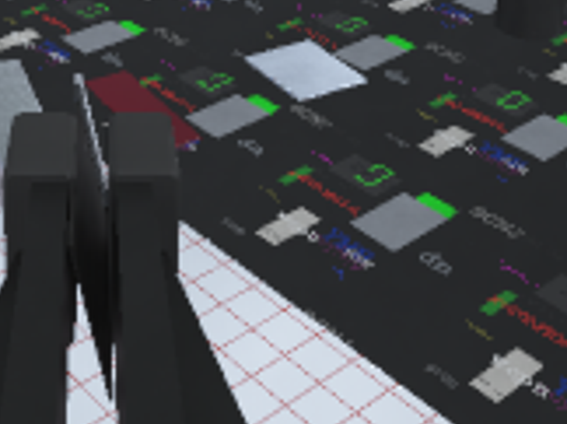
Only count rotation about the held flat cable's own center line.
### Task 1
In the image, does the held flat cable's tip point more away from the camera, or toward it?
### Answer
Away
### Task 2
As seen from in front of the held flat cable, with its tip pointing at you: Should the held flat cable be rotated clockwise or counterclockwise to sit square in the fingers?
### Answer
Counterclockwise
